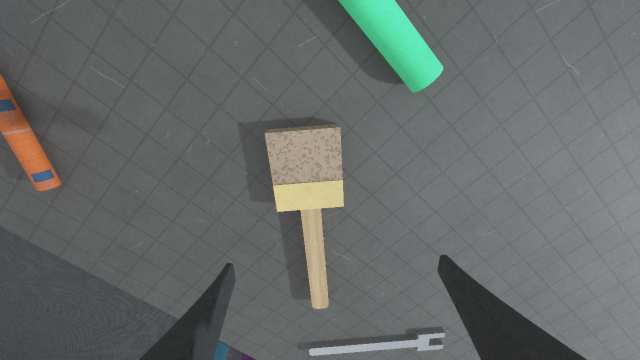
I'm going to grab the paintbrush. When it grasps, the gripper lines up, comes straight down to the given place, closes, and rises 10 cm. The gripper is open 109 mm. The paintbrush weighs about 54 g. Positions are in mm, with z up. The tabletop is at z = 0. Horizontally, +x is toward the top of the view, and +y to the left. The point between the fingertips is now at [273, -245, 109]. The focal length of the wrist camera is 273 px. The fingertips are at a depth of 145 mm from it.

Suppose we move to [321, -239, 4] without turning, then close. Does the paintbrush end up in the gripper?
Yes

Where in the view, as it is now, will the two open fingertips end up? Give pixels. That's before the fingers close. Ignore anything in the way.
[251, 131] and [386, 127]
